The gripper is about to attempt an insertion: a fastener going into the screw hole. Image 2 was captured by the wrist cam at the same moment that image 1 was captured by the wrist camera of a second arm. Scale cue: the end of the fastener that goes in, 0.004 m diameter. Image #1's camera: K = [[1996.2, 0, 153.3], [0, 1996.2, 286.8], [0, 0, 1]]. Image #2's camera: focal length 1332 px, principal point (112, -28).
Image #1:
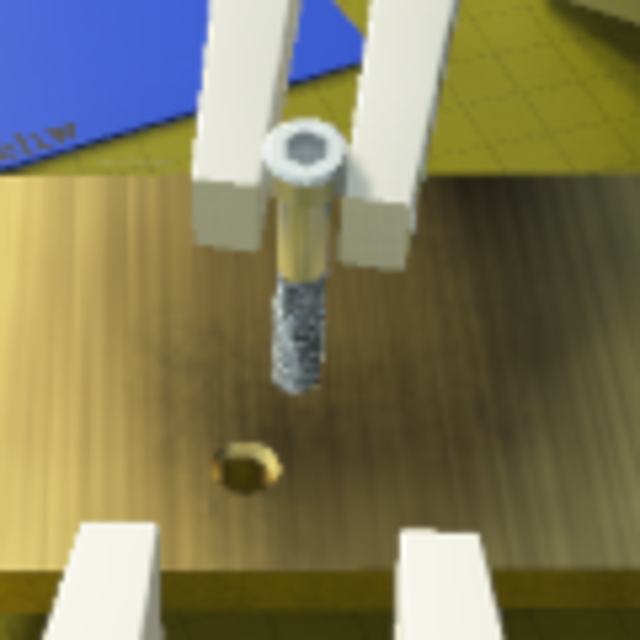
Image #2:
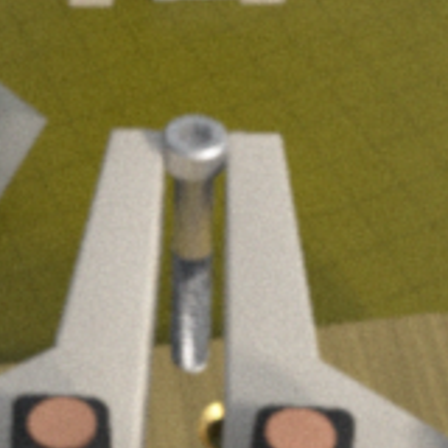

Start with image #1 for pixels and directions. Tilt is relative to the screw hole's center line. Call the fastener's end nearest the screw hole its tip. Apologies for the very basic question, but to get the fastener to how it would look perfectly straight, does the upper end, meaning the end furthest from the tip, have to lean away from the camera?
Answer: Yes
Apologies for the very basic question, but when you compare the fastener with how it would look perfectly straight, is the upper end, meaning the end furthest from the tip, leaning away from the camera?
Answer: No
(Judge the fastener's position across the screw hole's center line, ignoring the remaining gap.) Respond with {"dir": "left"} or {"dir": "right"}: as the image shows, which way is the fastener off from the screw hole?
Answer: {"dir": "right"}
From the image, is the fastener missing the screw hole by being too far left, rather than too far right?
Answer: No
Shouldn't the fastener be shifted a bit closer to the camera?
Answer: No
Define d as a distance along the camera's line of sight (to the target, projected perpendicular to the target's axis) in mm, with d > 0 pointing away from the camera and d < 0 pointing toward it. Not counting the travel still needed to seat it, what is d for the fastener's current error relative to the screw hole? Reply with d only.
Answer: -0.8
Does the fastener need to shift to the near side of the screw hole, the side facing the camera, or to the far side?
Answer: far
